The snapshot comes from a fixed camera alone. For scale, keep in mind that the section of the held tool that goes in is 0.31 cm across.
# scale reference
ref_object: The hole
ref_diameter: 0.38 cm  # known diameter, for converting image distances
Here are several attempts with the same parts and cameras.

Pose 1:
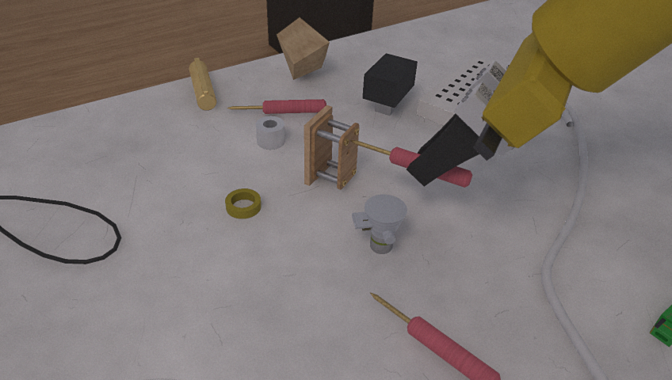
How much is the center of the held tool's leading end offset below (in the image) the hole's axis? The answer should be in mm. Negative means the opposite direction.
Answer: -8.5
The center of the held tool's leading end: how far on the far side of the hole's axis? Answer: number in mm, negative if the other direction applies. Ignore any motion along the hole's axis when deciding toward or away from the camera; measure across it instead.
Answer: -6.5
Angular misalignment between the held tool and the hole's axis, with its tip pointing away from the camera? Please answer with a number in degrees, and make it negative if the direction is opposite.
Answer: -3
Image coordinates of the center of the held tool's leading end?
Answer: (350, 140)
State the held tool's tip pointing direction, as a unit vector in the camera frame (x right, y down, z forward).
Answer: [-0.89, -0.33, 0.31]

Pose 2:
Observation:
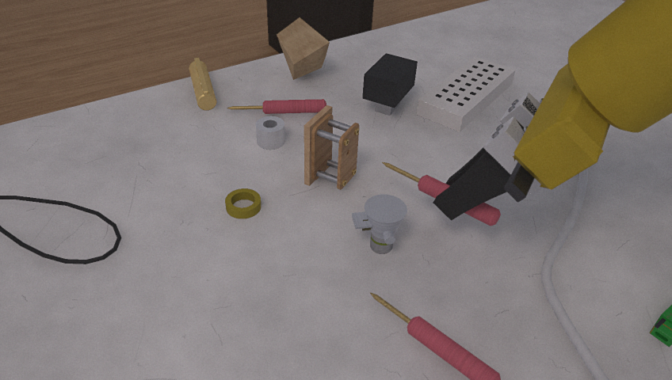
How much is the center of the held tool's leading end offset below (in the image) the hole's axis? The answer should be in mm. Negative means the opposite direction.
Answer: -1.4
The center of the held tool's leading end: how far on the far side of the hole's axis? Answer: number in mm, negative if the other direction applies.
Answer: -2.9
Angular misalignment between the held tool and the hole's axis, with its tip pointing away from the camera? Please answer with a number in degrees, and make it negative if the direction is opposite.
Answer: 5
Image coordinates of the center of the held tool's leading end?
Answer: (382, 162)
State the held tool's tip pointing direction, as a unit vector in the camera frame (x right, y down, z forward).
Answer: [-0.80, -0.43, 0.42]

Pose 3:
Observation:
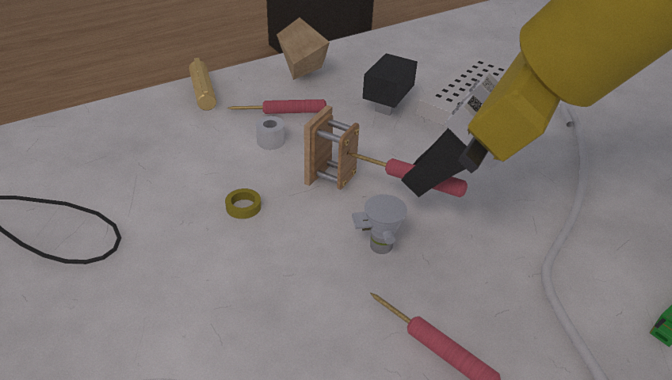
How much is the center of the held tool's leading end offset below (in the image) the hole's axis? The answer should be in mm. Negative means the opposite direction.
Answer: 0.5
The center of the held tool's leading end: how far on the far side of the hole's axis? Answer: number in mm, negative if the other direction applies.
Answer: -1.7
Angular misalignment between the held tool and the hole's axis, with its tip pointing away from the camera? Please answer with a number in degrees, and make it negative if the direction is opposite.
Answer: 2
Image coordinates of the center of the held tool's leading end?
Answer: (347, 153)
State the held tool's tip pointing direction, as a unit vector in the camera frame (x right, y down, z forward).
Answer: [-0.87, -0.30, 0.39]

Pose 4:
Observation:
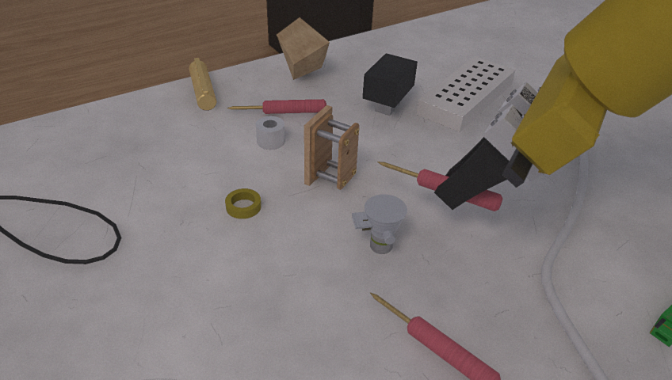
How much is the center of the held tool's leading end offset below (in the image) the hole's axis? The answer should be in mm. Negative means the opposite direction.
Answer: -0.6
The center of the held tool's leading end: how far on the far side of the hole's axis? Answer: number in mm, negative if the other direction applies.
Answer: -4.0
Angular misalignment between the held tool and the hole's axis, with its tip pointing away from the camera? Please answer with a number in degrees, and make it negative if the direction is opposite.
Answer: 1
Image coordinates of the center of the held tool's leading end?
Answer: (377, 161)
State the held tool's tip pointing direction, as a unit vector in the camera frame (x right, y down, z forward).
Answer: [-0.87, -0.33, 0.37]

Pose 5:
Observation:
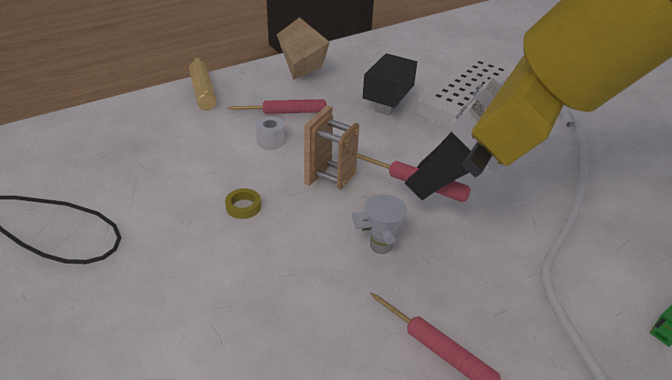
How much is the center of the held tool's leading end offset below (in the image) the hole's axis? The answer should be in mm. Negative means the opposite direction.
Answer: 0.0
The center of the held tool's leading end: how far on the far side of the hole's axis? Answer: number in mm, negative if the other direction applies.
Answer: 0.0
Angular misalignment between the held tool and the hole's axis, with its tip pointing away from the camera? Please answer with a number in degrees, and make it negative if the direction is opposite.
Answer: 0
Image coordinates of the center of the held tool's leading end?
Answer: (351, 153)
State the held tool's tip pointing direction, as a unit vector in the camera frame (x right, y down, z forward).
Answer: [-0.87, -0.34, 0.36]

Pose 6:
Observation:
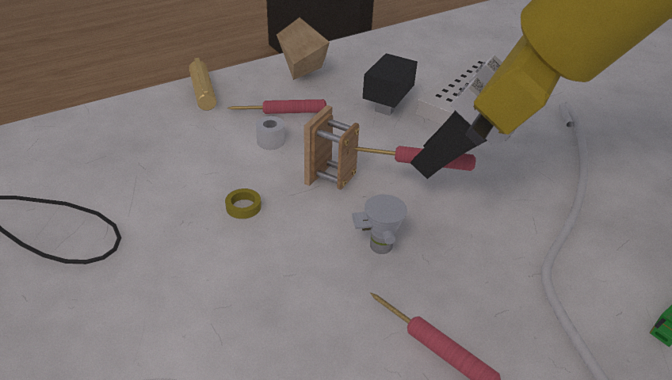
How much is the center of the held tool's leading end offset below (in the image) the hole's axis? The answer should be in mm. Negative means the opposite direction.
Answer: -3.8
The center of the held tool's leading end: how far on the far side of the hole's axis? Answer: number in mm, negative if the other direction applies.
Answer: 3.9
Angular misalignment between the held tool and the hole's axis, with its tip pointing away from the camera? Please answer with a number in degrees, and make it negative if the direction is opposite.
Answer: -15
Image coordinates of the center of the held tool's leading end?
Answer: (352, 148)
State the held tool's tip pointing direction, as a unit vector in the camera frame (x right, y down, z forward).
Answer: [-0.98, -0.13, 0.13]
